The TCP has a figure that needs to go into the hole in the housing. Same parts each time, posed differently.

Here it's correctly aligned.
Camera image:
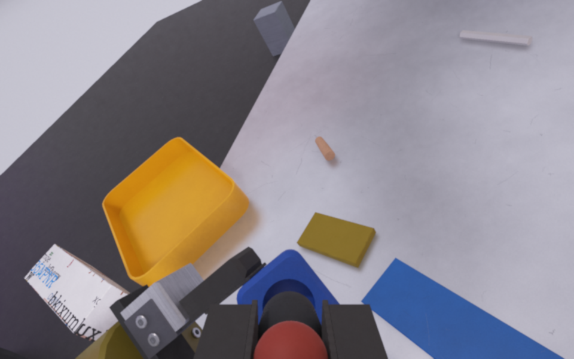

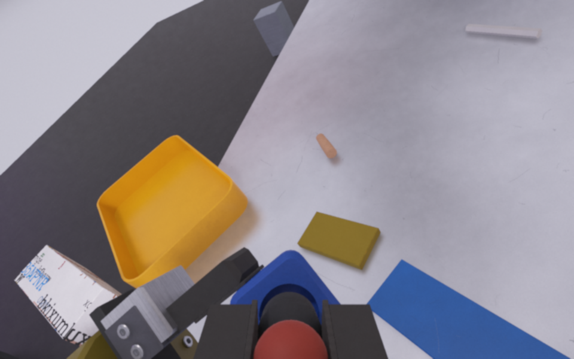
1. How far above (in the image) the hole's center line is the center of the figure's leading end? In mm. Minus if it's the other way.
-1
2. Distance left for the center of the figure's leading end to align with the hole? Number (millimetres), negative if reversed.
0
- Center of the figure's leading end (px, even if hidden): (289, 320)
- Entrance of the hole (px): (289, 315)
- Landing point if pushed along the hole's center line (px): (289, 316)

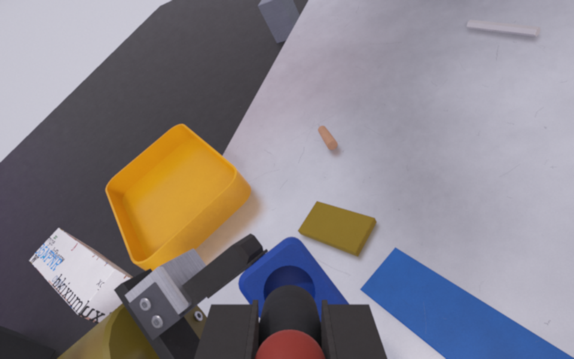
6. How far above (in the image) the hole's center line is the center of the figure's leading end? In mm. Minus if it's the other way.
-2
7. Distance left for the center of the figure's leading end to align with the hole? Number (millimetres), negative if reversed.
0
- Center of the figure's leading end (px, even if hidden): (289, 312)
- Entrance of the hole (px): (289, 292)
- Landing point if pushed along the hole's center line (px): (289, 297)

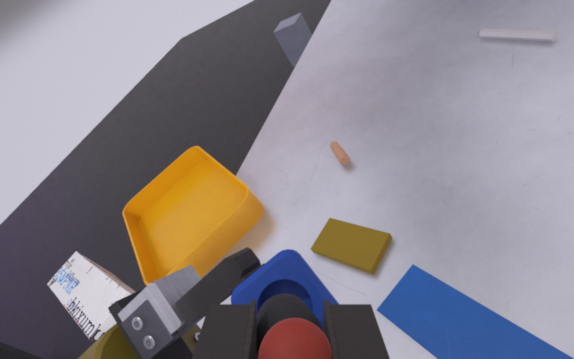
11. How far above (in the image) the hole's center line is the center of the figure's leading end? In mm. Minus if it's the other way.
-2
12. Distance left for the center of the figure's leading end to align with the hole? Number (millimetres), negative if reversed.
1
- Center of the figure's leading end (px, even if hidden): (284, 322)
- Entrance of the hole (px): (284, 308)
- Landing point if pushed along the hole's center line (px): (287, 313)

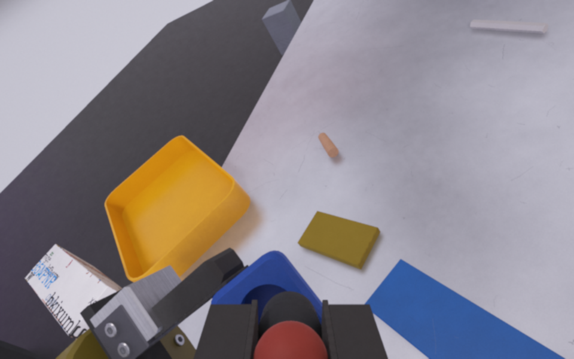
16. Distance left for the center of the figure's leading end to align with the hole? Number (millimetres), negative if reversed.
6
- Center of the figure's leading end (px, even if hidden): (289, 319)
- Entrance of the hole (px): (268, 315)
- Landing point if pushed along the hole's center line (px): (289, 315)

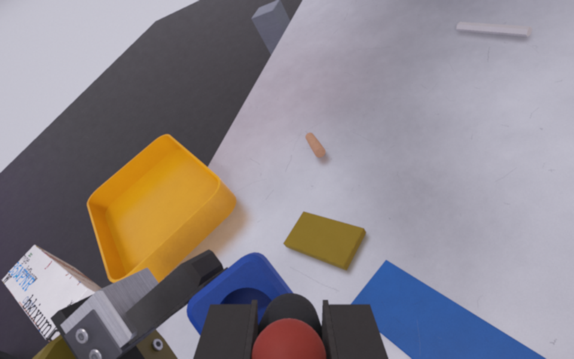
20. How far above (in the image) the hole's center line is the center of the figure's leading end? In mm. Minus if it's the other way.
0
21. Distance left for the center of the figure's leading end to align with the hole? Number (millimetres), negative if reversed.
13
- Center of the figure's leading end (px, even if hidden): (290, 321)
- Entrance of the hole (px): (246, 319)
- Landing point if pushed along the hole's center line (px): (290, 320)

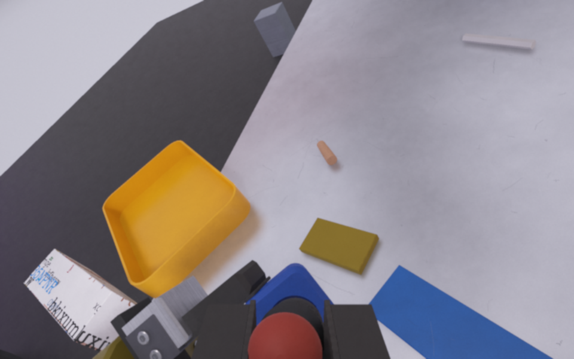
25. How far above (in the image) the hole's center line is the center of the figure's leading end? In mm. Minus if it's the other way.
3
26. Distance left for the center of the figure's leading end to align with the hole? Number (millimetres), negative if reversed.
0
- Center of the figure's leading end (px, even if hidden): (295, 327)
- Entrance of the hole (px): (294, 323)
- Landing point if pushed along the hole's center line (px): (294, 313)
